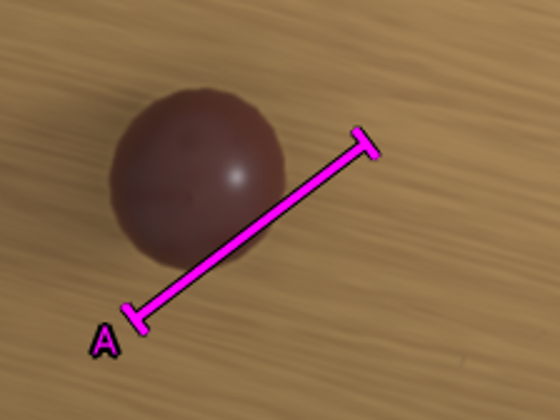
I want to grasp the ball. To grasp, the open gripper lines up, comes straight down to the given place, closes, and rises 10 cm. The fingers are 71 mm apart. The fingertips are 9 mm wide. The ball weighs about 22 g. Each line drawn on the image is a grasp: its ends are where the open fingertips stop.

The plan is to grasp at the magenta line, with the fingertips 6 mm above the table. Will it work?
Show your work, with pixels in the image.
Open fingertips: (135, 319) and (365, 143)
Way in: clear.
The fingers overlap it by 28 mm from their tips.
They meet a corner or a slope.
That's too steep for friction to hold.
Answer: No
